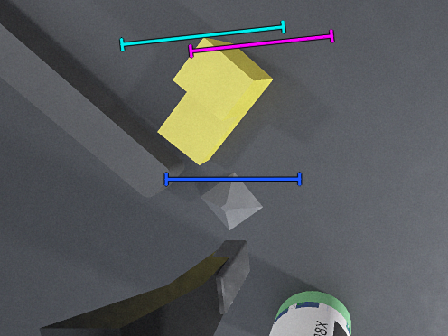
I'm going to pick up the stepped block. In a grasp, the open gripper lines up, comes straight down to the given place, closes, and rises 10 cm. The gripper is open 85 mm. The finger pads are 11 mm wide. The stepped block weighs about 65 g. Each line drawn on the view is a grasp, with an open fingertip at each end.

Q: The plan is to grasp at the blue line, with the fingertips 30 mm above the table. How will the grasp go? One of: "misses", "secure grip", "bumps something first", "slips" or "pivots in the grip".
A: misses
